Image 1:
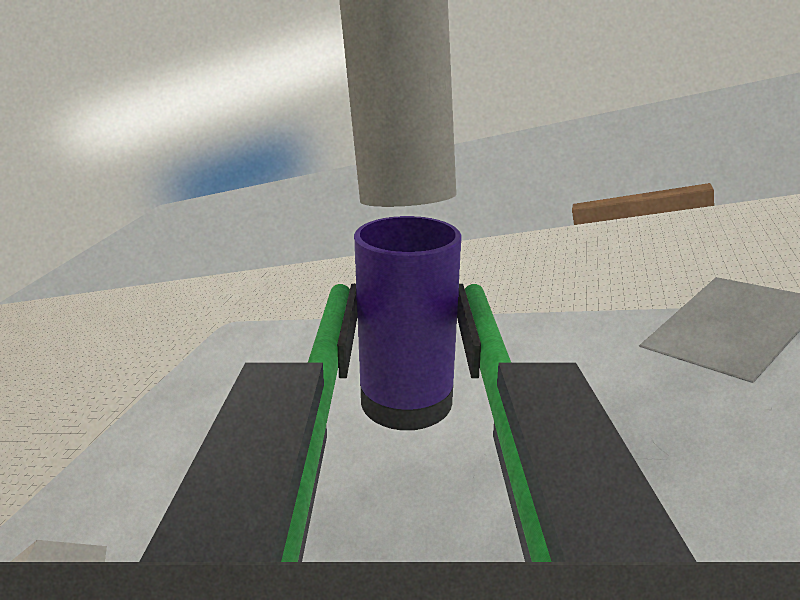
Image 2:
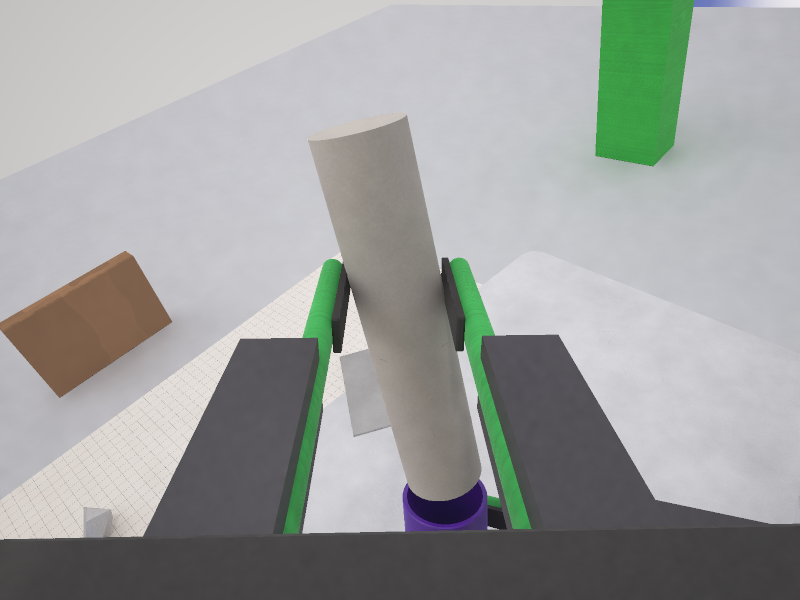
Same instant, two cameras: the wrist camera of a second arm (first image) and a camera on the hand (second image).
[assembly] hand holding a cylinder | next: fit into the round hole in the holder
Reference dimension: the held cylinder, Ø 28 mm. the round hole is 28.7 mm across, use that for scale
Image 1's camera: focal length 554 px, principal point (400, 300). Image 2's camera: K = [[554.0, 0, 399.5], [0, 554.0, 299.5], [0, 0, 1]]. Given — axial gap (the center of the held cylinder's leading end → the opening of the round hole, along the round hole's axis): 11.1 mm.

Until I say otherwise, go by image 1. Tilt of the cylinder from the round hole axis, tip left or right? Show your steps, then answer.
Tip at (408, 197)
30 mm back along its center line: (399, 86)
If it were straight, that would be at (408, 87)
The difference has a component of 9.0 px left
At about 3.73 px/mm, that's 9.0 / 3.73 = 2.4 mm
Its back end leans asin(2.4 / 30) = 5° that way, so its tip points right
Answer: right
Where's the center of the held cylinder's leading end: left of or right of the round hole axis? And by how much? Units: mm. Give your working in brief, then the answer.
Tip at (408, 197), round hole at (407, 233)
Gap along the axis ≈ 11.1 mm
Pushed straight in, it lands at (407, 233)
Its miss has a component of 0.1 px right
Scale that way ≈ 3.34 px/mm
Offset = 0.1 / 3.34 = 0.0 mm
Answer: 0.0 mm
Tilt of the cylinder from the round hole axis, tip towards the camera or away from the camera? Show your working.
Tip at (408, 197)
30 mm back along its center line: (399, 86)
If it were straight, that would be at (408, 87)
The difference has a component of 1.9 px away from the camera
At about 0.47 px/mm, that's 1.9 / 0.47 = 4.0 mm
Its back end leans asin(4.0 / 30) = 8° that way, so its tip points towards the camera
Answer: towards
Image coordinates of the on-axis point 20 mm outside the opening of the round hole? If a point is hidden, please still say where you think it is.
(408, 166)
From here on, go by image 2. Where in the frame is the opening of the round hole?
(444, 494)
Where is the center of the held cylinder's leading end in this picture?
(443, 471)
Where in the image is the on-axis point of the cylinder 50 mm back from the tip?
(415, 359)
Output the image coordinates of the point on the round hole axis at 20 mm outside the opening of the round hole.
(443, 452)
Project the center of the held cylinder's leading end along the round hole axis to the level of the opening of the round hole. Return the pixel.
(444, 494)
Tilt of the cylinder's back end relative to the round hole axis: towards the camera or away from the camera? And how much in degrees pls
towards, 1°
